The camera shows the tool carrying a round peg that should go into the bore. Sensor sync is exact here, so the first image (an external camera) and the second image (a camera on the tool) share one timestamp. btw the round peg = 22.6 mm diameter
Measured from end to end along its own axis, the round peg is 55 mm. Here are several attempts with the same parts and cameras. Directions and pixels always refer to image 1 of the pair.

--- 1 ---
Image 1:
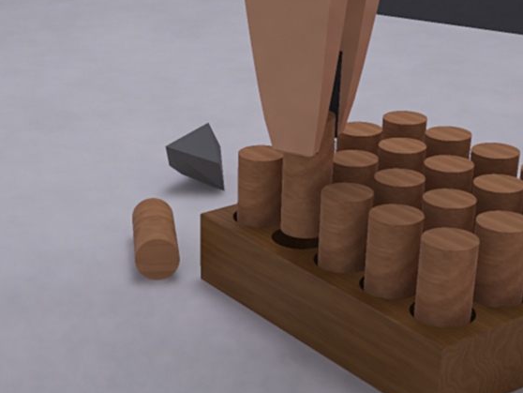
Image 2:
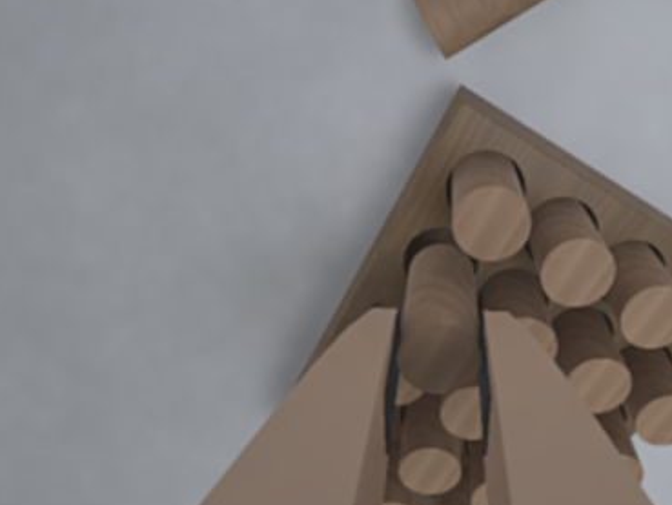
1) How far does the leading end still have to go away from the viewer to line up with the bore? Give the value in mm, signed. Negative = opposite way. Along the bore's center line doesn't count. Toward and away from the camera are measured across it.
0
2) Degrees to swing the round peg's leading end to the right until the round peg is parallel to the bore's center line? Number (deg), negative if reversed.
0
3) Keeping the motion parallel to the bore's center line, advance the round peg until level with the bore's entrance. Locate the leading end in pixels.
(304, 237)
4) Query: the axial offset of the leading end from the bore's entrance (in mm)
5 mm

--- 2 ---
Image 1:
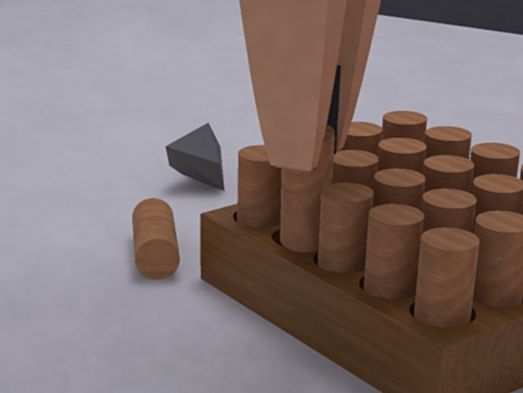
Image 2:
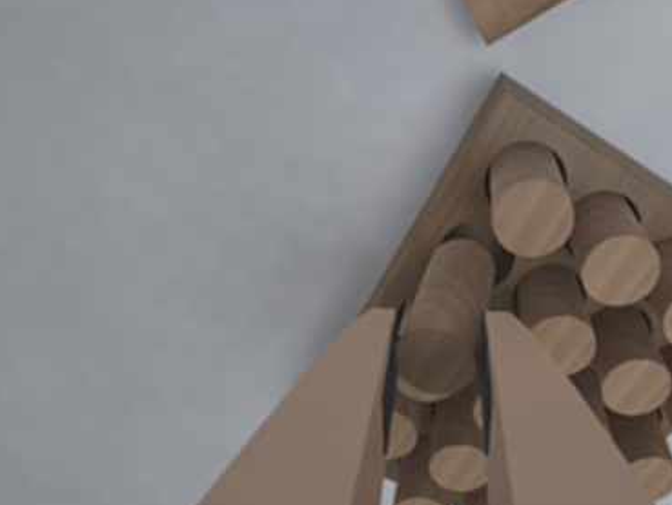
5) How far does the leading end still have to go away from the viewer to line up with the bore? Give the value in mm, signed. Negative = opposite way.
6
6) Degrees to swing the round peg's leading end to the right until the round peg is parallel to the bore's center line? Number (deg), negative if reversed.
0
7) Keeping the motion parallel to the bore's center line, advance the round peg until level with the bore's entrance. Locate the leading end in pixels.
(304, 242)
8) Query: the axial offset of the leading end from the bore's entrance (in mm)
1 mm
